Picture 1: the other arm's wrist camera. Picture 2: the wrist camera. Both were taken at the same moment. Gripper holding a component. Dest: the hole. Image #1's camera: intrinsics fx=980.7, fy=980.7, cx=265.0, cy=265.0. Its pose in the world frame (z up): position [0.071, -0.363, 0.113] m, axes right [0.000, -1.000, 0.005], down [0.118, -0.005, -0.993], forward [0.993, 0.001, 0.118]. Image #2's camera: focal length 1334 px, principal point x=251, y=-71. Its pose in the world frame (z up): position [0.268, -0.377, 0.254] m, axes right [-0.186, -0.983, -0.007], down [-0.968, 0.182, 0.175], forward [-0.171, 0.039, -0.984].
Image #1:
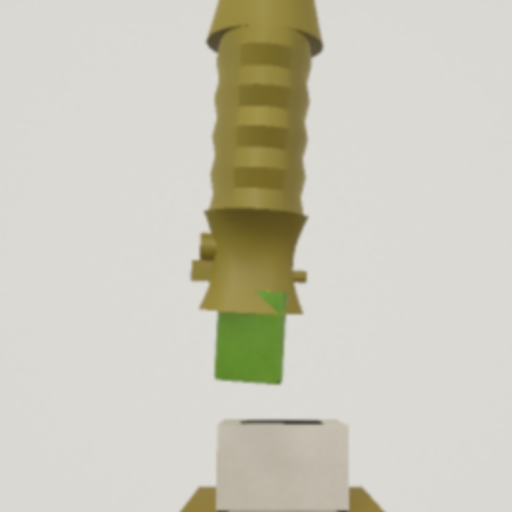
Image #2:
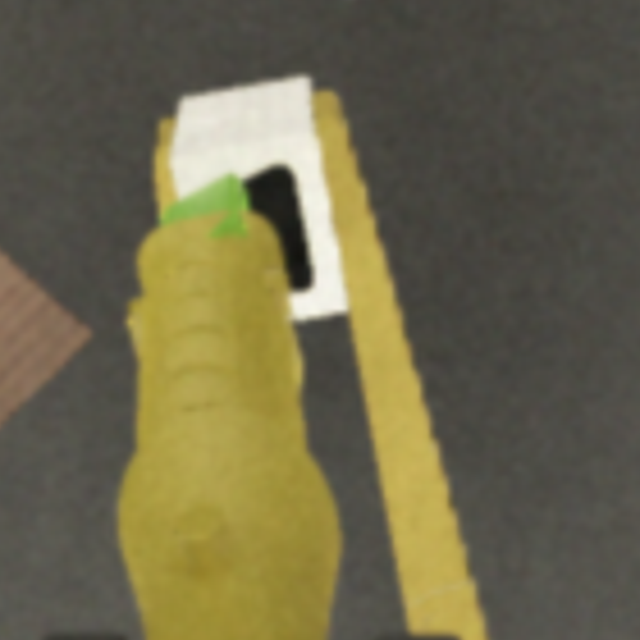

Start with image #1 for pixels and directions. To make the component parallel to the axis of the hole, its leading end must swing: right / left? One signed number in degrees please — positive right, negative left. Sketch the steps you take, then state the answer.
Leading end at x=247, y=378
50 mm back along its center line: x=265, y=26
If it were straight, that would be at x=248, y=37
The difference has a component of 18.0 px right
At about 6.9 px/mm, that's 18.0 / 6.9 = 2.6 mm
Its back end leans asin(2.6 / 50) = 3° that way, so its leading end points left
So: +3

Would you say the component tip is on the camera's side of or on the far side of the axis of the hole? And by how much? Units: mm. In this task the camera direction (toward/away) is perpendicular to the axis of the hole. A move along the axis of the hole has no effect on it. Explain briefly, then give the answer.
Image #1: leading end at x=247, y=378, hole at x=281, y=422
Image #2: leading end at x=211, y=236, hole at x=259, y=234
Let g be the gap along the axis, d the offset away from image #1's camera, and s the offset to the right in image #1
s ≈ -4.7 mm
In image #1 it looks 6.1 mm out along the axis: 1.0 g + 0.04 d = 6.1
In image #2 it looks 0.3 mm out along the axis: 0.39 g - 0.9 d - 0.18 s = 0.3
Solving: g = 6.0 mm, d = 3.2 mm
So: 3.2 mm to the far side

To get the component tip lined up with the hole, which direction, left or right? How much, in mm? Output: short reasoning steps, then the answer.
Leading end at x=247, y=378, hole at x=281, y=422
Gap along the axis ≈ 5.9 mm
Pushed straight in, it lands at x=247, y=421
Its miss has a component of 34.1 px left
Scale that way ≈ 7.19 px/mm
Offset = 34.1 / 7.19 = 4.7 mm
So: 4.7 mm right

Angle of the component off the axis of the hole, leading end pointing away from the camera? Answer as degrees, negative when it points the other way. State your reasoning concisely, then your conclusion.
If it were straight, the component would be seen about 90° from end-on
It's seen about 84° from end-on
Its back end leans 90 - 84 = 6° towards the camera, so its leading end points away from the camera
So: +6
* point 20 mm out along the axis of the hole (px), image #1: x=280, y=277
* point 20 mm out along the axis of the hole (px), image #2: x=258, y=313
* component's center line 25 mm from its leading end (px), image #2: x=219, y=366
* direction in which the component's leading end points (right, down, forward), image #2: [-0.06, -0.26, 0.96]
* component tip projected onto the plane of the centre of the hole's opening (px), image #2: x=213, y=215

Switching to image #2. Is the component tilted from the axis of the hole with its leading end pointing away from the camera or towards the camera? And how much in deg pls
5 degrees towards

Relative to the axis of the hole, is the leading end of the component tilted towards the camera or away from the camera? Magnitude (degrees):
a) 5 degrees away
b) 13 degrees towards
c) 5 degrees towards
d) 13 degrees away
c

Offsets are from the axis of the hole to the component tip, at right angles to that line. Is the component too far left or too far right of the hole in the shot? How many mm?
Left, 5.4 mm

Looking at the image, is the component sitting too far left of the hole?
Yes
